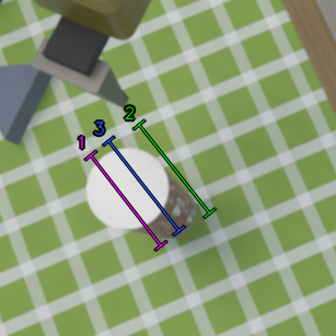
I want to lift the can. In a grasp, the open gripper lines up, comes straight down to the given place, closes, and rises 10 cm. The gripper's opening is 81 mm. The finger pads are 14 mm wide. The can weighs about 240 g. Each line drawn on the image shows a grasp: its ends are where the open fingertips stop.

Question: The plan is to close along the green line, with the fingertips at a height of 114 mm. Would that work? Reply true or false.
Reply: false
